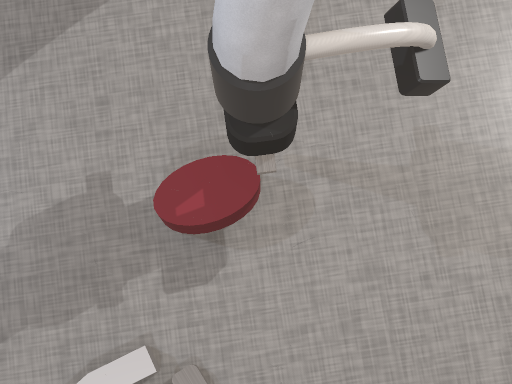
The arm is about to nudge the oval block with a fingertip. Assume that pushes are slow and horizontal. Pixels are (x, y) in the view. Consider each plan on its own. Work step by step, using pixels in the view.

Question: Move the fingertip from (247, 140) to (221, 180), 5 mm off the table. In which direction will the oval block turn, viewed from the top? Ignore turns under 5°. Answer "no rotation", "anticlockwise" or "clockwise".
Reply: Center of mass: (208, 195)
The line of the push goes through the center of mass.
That leaves almost no lever to turn it.
Answer: no rotation

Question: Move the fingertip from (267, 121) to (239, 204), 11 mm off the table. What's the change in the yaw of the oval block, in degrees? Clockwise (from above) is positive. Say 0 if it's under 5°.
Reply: Center of mass: (208, 195)
Looking along the push, its line passes 25 mm left of the center of mass.
Pushing on the left turns it clockwise.
Answer: 31

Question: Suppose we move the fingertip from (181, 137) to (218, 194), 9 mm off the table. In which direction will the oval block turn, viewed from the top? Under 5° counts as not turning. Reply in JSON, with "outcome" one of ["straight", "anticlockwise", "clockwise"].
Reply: Center of mass: (208, 195)
Looking along the push, its line passes 8 mm left of the center of mass.
Pushing on the left turns it clockwise.
Answer: {"outcome": "clockwise"}
